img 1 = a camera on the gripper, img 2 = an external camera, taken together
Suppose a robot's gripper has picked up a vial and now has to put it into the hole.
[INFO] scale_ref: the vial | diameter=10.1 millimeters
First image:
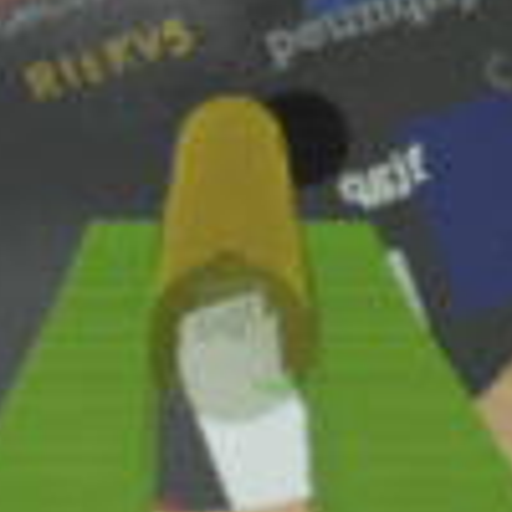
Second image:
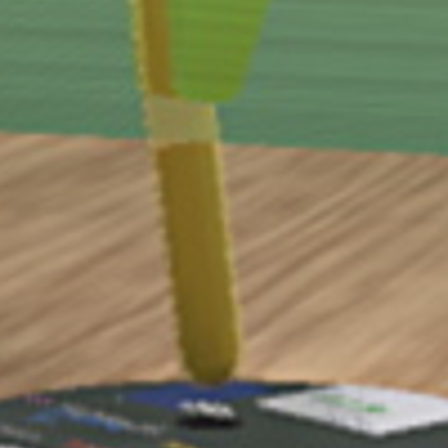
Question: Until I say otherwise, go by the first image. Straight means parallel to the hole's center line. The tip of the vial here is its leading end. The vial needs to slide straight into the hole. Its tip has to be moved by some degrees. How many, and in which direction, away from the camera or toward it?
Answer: 7.9 degrees, toward the camera.

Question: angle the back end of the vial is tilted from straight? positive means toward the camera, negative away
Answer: +7.9°

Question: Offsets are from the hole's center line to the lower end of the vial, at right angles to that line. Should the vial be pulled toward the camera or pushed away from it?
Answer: pushed

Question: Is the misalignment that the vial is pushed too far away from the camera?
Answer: No

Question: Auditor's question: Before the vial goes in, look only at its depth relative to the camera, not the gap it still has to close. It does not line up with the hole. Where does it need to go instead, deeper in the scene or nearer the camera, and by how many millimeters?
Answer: Deeper in the scene, 0.9 mm

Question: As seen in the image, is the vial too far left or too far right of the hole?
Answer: Too far left

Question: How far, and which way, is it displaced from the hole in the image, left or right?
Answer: 6.8 mm left

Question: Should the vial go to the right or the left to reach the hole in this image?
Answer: The right

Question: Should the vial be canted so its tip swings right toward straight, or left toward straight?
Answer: Right

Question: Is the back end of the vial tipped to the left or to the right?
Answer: right

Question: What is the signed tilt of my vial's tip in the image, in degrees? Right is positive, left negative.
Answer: -3.0°
